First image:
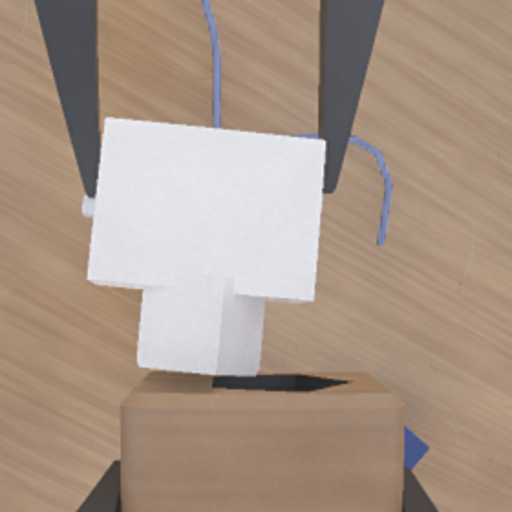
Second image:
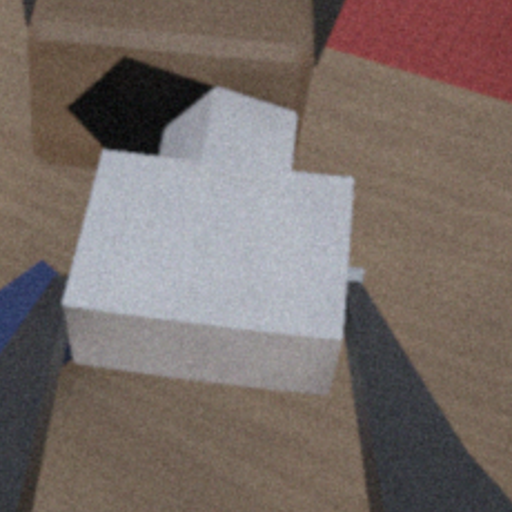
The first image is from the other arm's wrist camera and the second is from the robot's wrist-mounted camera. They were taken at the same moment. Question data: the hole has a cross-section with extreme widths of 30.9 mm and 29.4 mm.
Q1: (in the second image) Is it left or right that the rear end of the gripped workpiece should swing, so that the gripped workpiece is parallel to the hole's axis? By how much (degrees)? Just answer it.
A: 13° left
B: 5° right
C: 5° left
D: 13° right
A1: B
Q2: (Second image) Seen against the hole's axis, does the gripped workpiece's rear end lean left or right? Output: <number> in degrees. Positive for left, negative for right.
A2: 5
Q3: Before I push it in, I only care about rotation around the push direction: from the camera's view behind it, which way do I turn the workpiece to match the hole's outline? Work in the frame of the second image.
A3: Clockwise
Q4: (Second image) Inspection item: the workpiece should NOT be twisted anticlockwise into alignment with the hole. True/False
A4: True
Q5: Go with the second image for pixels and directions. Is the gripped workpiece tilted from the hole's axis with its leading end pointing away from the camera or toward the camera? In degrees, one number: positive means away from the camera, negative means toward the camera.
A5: -4
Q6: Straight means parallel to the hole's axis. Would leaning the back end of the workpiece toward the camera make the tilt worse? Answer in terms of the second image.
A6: No
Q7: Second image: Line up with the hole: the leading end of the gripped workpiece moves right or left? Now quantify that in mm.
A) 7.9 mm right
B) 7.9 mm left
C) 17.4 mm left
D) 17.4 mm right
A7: C
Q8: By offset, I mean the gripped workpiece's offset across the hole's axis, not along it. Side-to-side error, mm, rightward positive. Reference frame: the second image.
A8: 17.4 mm
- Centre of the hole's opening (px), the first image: [276, 382]
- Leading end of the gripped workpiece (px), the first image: [191, 370]
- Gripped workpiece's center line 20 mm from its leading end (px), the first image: [200, 273]
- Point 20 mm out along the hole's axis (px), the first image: [277, 285]
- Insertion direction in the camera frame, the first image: [-0.01, 1.00, -0.08]
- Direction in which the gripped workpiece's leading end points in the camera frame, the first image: [-0.09, 0.98, -0.15]
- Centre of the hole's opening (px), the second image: [147, 116]
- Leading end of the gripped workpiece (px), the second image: [236, 132]
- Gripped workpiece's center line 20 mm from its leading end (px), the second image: [223, 216]
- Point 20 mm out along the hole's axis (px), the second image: [137, 194]
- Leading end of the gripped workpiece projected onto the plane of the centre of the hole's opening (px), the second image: [237, 123]
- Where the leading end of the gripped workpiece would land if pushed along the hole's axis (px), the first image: [191, 382]
